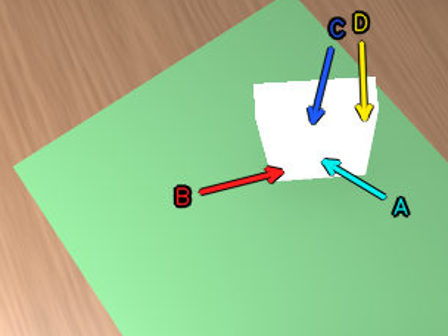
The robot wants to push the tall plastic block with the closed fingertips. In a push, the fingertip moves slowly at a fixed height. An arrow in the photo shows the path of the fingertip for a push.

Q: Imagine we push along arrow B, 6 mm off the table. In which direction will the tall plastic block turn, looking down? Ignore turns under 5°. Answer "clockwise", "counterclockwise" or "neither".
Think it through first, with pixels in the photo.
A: The push goes from (201, 192) to (280, 172).
In the photo, it goes mostly right.
The center of mass is at (317, 135). Projected to the push's height, it's at (318, 162).
The push's line passes through the center of mass.
Pushing right, through the center of mass, slides it with almost no turn.
Answer: neither
